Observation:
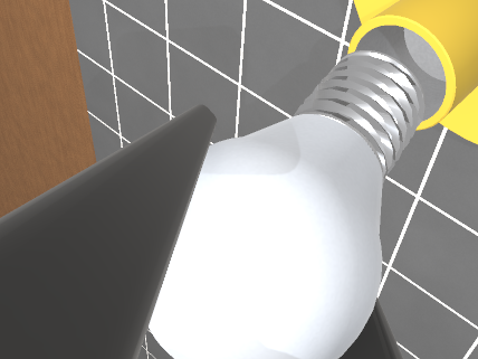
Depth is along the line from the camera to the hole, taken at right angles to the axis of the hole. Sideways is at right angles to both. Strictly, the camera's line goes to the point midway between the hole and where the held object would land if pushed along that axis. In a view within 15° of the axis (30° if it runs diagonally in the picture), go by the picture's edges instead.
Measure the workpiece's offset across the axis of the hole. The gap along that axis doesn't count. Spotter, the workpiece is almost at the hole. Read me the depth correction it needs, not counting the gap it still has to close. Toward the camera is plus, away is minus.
+2 mm

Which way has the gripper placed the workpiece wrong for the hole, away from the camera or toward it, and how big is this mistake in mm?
Away from the camera, 2 mm.

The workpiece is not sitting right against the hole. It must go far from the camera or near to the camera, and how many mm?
Near to the camera, by 2 mm.

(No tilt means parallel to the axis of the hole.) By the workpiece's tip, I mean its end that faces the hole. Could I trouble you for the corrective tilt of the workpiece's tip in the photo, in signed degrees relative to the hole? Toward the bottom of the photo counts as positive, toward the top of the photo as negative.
+11°

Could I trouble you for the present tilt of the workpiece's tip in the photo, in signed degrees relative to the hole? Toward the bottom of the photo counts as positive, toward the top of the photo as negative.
-11°

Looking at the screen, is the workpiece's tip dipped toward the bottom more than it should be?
No
